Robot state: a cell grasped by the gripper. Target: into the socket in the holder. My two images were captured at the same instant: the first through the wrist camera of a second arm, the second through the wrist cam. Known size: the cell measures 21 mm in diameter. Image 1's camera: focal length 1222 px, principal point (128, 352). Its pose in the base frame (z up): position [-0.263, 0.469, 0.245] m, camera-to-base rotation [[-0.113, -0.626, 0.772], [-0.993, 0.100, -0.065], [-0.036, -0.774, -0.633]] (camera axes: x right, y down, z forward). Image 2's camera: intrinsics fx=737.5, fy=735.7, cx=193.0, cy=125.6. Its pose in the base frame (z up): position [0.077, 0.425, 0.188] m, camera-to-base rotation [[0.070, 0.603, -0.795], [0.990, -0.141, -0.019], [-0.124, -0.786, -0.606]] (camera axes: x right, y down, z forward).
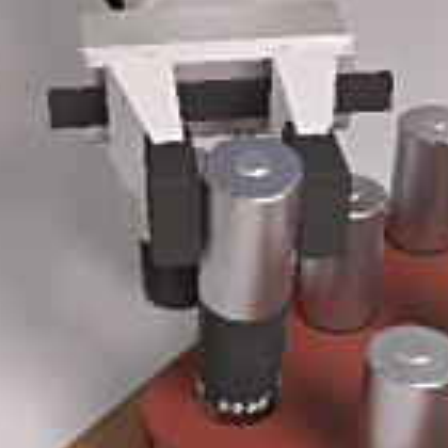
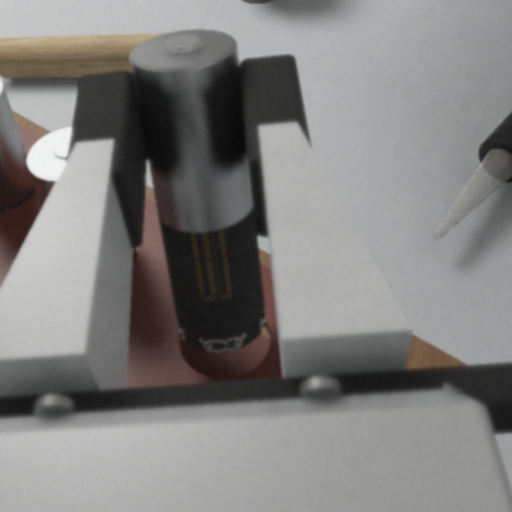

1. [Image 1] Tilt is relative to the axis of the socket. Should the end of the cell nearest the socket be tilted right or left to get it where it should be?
right
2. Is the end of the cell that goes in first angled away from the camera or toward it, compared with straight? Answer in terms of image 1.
away
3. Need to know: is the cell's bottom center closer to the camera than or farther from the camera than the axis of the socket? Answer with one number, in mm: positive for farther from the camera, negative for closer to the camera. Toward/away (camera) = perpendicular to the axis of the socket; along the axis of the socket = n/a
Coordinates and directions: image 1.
-0.5
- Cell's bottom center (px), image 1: (238, 380)
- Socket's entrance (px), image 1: (237, 396)
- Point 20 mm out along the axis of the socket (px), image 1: (239, 335)
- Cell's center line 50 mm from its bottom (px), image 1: (248, 235)
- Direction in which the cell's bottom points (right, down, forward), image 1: [0.02, 0.65, 0.76]
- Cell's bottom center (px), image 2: (222, 321)
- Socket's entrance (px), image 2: (224, 338)
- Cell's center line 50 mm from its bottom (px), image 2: (195, 137)
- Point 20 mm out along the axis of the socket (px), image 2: (215, 284)
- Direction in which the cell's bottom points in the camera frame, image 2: [0.13, 0.88, 0.46]
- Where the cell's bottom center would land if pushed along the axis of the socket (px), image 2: (224, 336)
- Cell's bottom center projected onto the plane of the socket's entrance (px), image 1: (237, 398)
